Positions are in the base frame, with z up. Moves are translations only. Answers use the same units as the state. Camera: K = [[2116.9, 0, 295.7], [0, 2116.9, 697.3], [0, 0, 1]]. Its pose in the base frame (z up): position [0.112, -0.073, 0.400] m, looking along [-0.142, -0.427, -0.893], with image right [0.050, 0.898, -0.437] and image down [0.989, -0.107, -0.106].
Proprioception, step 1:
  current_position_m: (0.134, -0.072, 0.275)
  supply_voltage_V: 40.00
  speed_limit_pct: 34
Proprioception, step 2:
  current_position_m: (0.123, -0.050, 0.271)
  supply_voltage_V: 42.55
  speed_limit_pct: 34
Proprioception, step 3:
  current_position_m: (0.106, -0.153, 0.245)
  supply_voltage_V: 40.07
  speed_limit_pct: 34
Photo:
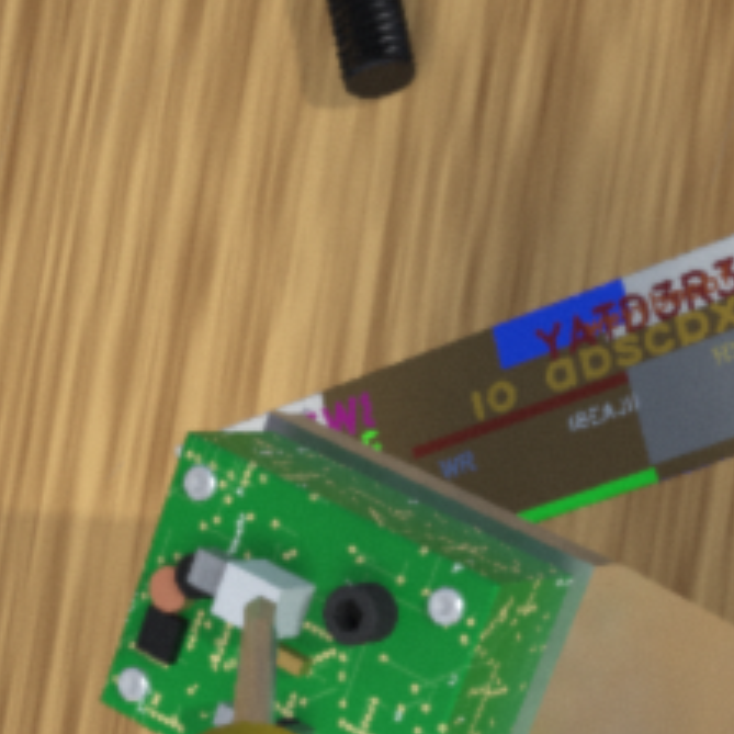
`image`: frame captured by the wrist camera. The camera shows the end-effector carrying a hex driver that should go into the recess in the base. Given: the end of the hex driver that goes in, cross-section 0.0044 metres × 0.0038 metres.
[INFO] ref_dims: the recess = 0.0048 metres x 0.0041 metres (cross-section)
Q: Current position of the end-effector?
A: (0.106, -0.153, 0.245)
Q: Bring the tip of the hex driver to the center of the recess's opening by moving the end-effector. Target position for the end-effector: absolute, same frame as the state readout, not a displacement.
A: (0.104, -0.151, 0.224)
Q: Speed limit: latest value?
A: 34%
